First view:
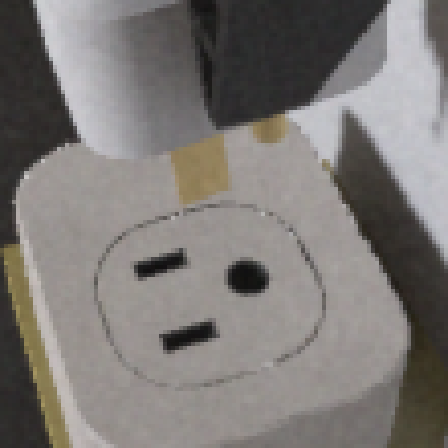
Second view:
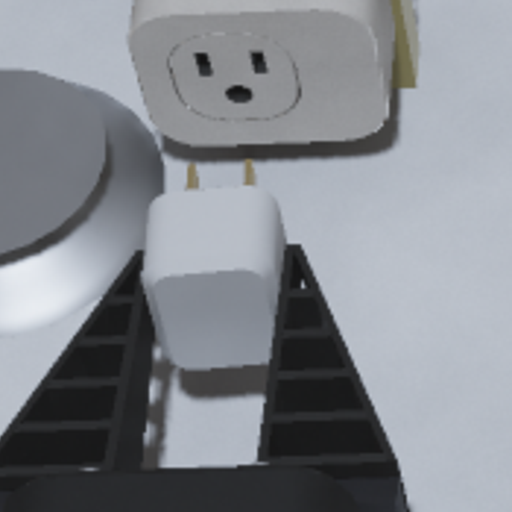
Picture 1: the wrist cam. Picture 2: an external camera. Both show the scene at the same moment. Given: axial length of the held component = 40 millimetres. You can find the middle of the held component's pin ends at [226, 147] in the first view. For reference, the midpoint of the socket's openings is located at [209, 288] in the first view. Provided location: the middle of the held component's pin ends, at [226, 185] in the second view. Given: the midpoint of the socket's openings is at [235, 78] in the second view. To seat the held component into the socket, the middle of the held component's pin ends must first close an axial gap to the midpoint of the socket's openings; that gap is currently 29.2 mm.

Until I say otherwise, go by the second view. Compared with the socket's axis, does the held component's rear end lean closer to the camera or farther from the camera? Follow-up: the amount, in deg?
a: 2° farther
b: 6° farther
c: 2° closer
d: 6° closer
d
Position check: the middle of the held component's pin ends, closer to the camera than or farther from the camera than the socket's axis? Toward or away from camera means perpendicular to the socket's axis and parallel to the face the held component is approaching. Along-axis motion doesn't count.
Farther
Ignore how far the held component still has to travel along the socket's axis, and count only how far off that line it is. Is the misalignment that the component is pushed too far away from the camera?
Yes
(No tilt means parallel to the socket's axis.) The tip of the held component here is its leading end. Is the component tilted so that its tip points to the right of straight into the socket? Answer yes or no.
no
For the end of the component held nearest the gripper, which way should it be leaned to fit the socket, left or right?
left
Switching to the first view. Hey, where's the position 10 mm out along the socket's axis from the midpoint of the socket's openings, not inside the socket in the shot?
[208, 246]
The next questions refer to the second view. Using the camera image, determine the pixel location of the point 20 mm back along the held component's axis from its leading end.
[221, 252]
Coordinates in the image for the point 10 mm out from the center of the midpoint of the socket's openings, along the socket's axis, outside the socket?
[230, 111]
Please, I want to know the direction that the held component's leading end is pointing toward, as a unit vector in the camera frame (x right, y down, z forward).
[-0.07, -0.68, 0.73]
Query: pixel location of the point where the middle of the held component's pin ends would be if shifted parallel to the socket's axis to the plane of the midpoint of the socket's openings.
[238, 85]
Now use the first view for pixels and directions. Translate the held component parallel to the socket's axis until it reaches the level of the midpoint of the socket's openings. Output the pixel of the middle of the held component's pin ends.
[225, 282]
